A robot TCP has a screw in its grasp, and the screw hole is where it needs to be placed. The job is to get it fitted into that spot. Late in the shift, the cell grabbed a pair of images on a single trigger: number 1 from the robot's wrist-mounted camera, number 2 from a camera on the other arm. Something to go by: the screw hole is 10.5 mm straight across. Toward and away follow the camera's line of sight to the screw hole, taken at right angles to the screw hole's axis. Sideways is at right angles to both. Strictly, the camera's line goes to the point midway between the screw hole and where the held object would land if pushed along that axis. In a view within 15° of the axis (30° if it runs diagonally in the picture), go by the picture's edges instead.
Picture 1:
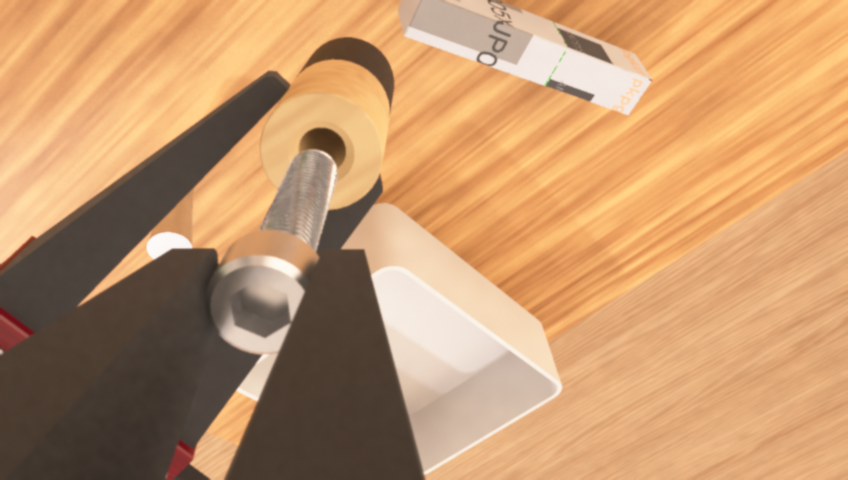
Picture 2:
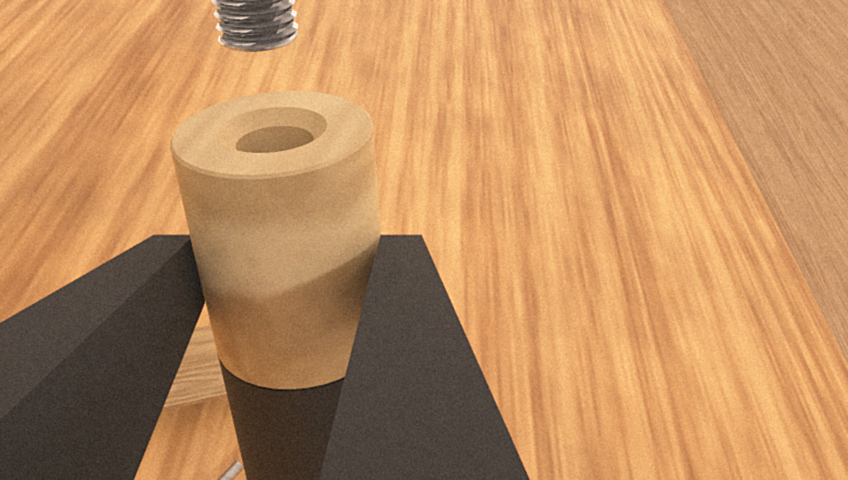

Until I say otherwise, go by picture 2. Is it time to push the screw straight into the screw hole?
Yes. It's lined up and straight, so slide it straight in.
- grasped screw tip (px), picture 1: (313, 171)
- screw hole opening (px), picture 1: (321, 153)
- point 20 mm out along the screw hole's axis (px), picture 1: (308, 184)
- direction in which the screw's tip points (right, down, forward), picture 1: [-0.02, -0.40, 0.91]
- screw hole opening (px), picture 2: (272, 128)
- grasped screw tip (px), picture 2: (259, 39)
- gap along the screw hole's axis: 12.2 mm
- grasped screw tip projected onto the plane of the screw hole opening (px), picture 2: (272, 128)
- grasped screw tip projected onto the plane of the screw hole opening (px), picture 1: (321, 153)
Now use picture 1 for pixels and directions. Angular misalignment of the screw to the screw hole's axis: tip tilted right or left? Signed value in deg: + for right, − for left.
0
